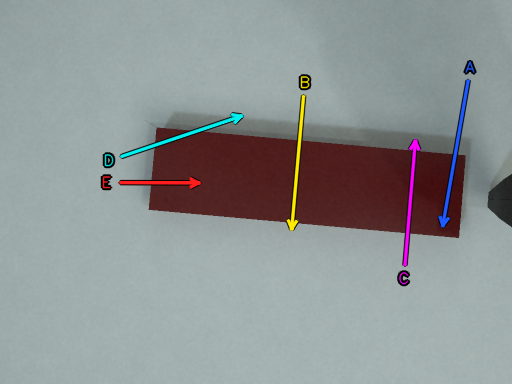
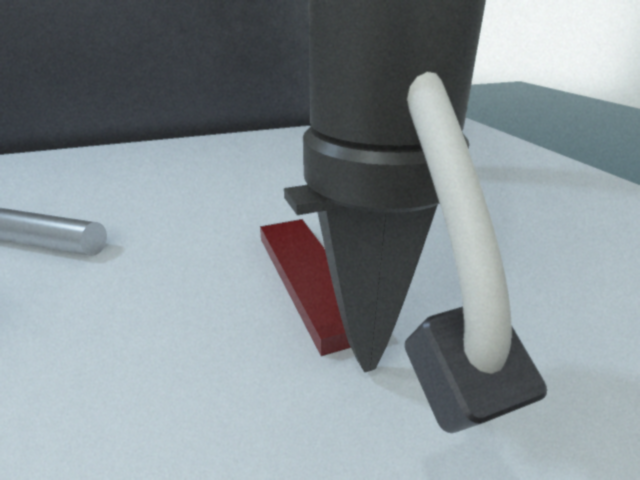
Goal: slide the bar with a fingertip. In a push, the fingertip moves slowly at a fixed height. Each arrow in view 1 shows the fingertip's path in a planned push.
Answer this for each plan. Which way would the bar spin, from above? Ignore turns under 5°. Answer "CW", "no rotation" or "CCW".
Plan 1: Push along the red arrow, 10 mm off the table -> no rotation
